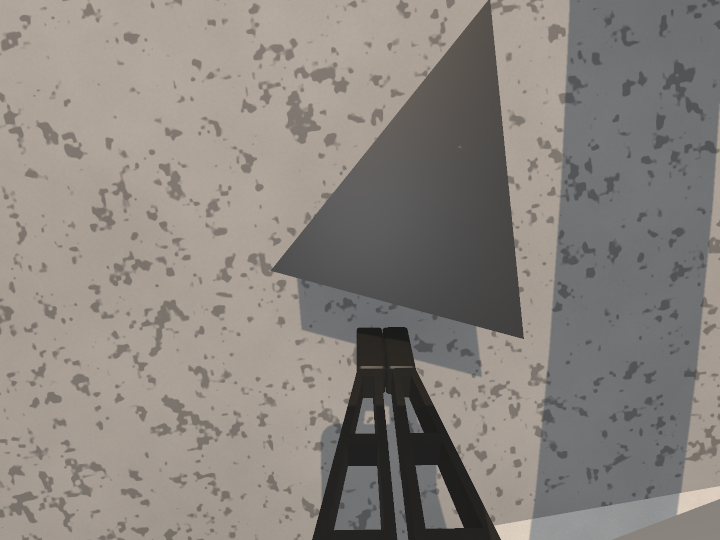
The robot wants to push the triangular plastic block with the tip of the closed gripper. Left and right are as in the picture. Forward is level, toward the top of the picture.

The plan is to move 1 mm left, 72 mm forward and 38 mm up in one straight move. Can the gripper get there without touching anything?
No
